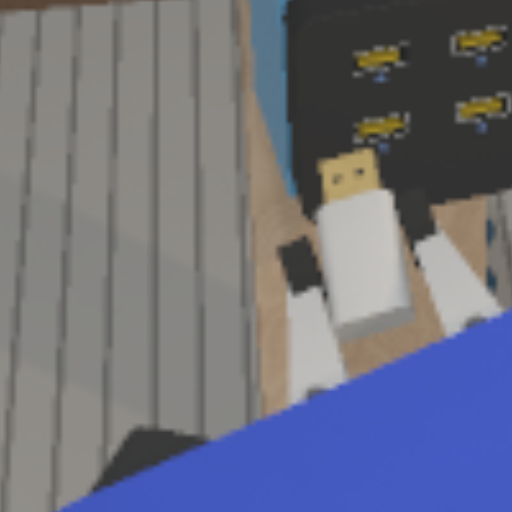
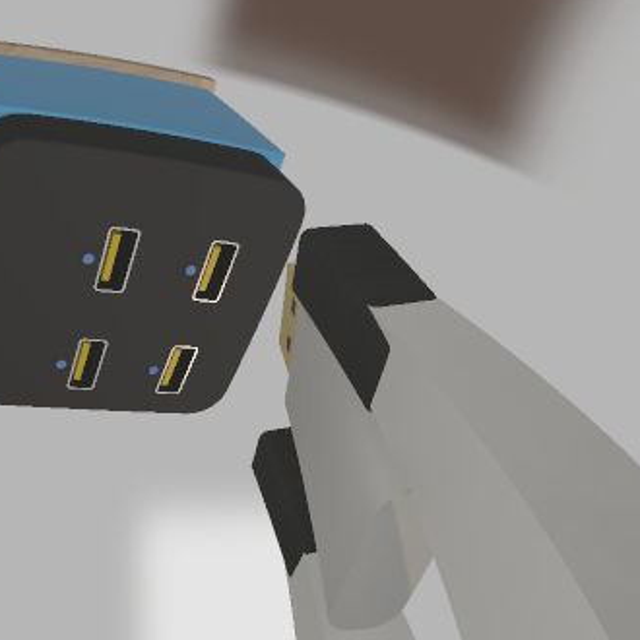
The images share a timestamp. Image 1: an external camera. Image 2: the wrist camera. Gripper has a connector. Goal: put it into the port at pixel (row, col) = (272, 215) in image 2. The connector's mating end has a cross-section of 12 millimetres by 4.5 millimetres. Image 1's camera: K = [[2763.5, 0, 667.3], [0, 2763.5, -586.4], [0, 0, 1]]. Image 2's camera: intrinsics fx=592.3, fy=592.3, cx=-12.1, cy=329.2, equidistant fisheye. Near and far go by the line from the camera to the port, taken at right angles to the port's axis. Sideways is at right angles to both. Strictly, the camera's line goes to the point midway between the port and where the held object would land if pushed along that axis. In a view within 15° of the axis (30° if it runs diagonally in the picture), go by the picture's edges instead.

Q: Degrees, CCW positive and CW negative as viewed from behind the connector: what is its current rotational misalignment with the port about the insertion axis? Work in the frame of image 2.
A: 15°
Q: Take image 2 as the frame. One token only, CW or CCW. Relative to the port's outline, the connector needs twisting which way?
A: CW
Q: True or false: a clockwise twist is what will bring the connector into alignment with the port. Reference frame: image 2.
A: True
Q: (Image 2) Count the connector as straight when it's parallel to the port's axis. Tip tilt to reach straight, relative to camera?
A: 16° toward the camera.
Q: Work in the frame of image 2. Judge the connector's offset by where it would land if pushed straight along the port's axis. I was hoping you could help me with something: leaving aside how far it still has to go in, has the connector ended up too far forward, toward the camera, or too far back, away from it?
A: forward
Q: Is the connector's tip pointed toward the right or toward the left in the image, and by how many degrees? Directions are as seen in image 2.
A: Toward the right, 7°
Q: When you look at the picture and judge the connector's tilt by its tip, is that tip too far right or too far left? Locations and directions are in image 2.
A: The tip is too far right.
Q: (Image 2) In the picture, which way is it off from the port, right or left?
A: right
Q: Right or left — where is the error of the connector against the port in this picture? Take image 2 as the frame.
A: Right
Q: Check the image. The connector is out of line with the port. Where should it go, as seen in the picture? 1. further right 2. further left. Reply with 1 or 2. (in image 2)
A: 2
